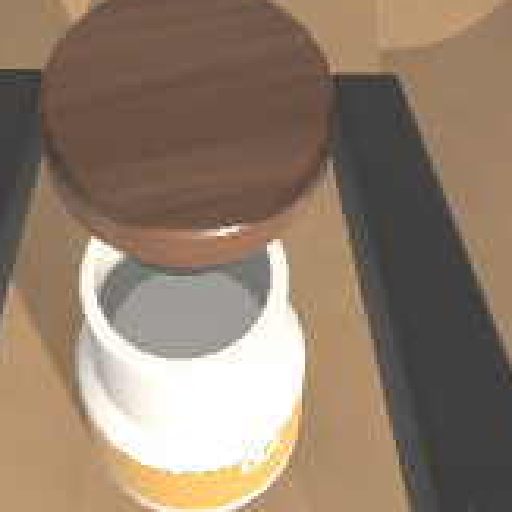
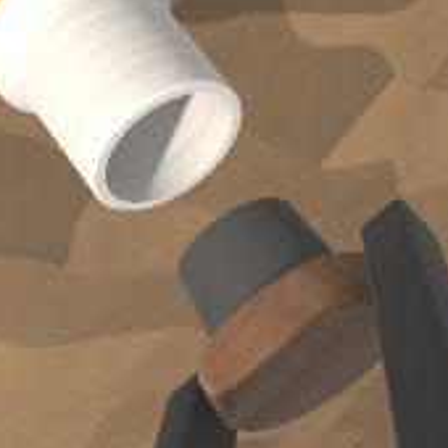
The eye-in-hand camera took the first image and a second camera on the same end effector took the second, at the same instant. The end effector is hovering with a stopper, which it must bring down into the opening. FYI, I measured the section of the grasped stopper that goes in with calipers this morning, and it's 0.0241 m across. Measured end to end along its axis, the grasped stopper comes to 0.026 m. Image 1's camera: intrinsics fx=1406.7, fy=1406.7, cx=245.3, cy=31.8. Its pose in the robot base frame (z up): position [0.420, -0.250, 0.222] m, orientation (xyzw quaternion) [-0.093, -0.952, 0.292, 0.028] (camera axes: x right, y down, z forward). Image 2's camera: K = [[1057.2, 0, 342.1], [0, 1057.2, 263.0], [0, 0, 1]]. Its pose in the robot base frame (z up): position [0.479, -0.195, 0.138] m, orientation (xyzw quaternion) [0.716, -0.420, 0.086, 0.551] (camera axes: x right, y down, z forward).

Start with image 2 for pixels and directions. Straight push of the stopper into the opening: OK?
No. Swing the stopper's back end 3° right, pivoting on its leading end. Move the stopper 0.9 mm right and 1.5 mm towards the camera. Then push it straight in.
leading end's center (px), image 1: [186, 197]
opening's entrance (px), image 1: [183, 274]
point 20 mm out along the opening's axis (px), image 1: [177, 209]
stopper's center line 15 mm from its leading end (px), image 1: [187, 141]
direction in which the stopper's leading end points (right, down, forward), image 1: [-0.04, 0.54, 0.84]
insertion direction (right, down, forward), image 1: [0.00, 0.56, 0.83]
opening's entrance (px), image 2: [170, 149]
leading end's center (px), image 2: [237, 244]
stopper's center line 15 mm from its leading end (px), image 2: [286, 314]
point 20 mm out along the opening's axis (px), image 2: [235, 233]
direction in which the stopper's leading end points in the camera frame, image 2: [-0.55, -0.74, 0.39]
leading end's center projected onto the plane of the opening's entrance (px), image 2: [169, 156]
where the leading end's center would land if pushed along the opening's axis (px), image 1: [192, 266]
